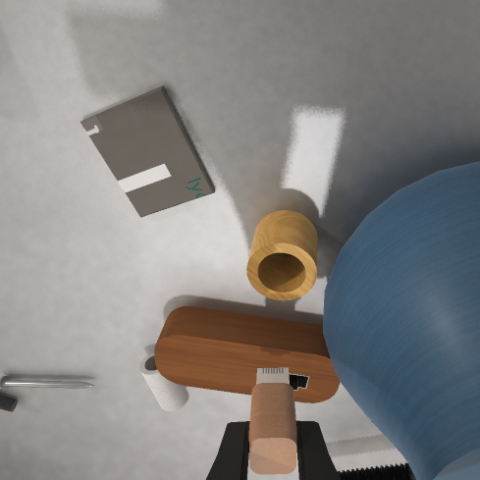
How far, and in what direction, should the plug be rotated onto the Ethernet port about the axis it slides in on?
8 degrees clockwise
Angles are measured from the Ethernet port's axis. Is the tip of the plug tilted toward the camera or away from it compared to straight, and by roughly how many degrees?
Away from the camera, 17°
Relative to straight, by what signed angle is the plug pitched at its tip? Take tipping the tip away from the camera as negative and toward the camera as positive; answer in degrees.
-17°
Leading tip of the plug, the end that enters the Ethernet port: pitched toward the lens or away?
Away
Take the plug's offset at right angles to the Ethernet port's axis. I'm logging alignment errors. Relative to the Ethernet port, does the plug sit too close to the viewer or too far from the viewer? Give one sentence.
It sits too close to the viewer.
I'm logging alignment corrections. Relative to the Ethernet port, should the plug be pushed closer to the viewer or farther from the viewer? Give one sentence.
It should be pushed farther from the viewer.
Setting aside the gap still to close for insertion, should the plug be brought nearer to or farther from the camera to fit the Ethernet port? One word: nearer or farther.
farther
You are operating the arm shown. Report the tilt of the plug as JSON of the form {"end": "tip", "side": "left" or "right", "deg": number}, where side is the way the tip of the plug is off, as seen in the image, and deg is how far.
{"end": "tip", "side": "left", "deg": 4}
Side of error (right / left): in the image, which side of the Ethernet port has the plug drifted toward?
Left
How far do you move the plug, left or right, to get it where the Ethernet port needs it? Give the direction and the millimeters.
8 mm right
